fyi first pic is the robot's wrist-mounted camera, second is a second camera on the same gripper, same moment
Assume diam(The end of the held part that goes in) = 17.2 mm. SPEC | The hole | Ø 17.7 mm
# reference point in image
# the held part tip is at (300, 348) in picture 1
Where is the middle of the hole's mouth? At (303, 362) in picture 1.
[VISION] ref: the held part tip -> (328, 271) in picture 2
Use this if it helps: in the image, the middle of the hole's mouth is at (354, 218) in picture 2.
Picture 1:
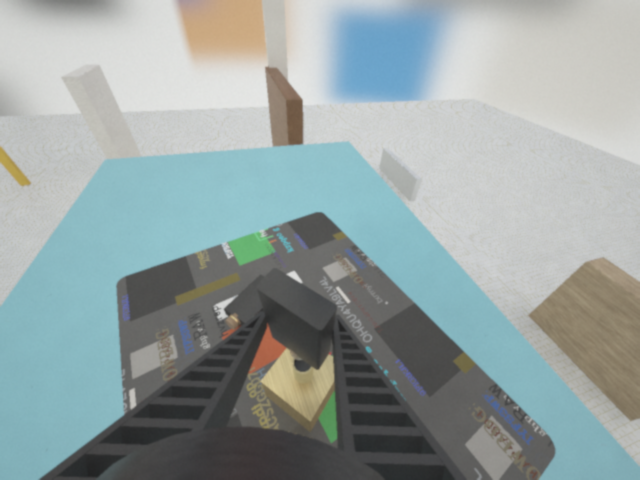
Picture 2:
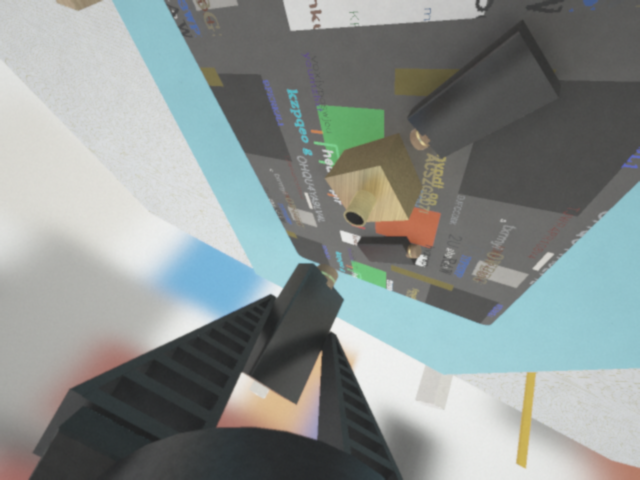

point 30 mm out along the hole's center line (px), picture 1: (302, 348)
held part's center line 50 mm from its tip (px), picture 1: (298, 321)
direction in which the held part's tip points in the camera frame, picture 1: [-0.04, 0.65, 0.76]
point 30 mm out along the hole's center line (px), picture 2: (339, 245)
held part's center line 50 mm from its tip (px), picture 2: (293, 335)
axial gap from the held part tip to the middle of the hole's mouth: 59.0 mm
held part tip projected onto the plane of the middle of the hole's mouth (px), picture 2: (360, 212)
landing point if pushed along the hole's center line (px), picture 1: (302, 377)
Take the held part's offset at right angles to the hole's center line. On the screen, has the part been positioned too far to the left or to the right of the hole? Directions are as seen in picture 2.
It has been positioned too far to the right.
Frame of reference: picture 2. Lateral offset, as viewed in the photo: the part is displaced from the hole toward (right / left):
Right
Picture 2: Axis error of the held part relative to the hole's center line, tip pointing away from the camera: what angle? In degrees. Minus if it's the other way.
7
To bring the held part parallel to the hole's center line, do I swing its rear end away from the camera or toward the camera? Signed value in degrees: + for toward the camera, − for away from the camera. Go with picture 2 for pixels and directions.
-7
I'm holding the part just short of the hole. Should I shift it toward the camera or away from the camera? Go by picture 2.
I should shift it away from the camera.
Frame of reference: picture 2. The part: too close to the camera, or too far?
Too close
